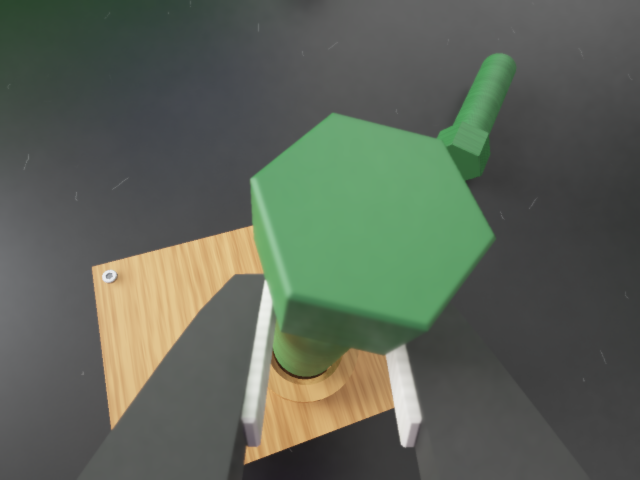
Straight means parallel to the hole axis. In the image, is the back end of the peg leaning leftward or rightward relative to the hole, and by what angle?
Rightward, 2.7°
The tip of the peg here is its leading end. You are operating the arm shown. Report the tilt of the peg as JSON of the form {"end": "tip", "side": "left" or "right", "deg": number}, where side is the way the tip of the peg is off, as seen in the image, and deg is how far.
{"end": "tip", "side": "left", "deg": 2.7}
